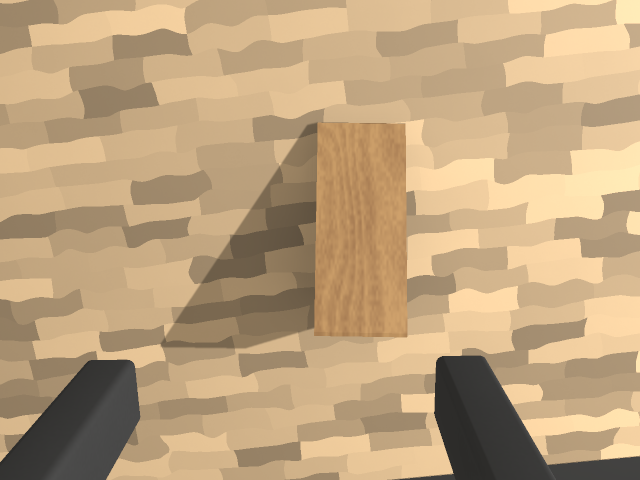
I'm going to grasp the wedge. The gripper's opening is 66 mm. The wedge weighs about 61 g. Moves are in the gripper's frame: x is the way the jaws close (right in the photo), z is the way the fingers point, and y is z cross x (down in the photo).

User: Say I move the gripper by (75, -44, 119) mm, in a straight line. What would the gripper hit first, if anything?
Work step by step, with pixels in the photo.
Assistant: Path of the gripper's tip: (286, 386) to (491, 138)
Height above the table: 182 mm to 63 mm
Nothing is in the way.
Answer: Nothing

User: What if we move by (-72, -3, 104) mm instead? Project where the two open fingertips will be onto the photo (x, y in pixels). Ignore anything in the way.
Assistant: (37, 253) and (203, 251)

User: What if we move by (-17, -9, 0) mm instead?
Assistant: (60, 353) and (357, 349)

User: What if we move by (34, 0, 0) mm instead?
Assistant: (289, 386) and (586, 383)
